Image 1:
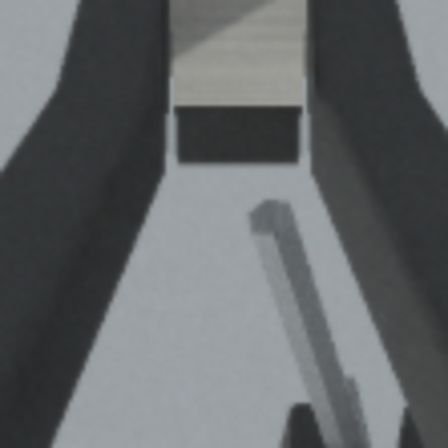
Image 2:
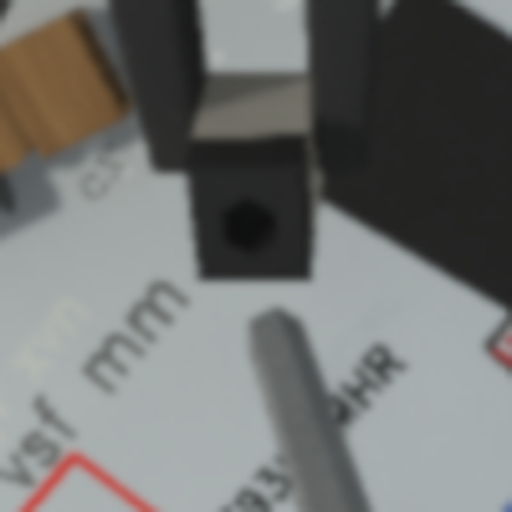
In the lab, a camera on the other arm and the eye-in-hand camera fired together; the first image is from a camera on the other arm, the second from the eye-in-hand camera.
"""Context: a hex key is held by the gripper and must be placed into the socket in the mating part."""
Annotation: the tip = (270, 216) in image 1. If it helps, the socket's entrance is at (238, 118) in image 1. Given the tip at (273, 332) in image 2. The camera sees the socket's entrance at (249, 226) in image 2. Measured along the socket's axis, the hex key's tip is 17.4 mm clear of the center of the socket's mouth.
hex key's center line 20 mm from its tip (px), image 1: (305, 322)
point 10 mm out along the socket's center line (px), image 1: (238, 186)
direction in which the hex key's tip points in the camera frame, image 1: [-0.23, -0.75, -0.62]
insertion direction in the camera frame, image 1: [0.00, -0.76, -0.65]
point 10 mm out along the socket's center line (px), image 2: (240, 274)
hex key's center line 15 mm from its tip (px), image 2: (302, 416)
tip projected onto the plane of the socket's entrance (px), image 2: (285, 246)
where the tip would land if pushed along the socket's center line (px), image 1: (273, 103)
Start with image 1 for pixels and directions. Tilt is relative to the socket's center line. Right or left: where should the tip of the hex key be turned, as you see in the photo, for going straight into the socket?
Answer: right
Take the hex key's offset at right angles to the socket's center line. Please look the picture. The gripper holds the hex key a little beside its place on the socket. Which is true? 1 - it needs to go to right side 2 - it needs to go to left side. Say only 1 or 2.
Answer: 2
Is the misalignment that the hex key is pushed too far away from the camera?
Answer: Yes
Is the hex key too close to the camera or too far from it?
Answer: Too far
